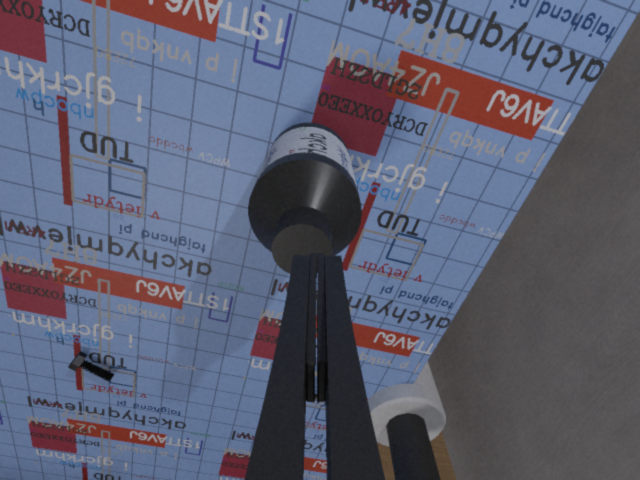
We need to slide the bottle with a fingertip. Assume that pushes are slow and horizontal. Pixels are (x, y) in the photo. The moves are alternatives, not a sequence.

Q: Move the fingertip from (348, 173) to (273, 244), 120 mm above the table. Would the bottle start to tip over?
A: Yes

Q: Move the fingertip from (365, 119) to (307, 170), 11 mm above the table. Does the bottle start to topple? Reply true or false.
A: false

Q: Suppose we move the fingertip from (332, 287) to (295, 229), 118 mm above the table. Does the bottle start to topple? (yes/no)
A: yes

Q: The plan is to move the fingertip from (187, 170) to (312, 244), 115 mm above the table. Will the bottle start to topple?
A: Yes

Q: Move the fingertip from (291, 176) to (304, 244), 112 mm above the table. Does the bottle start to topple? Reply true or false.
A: true
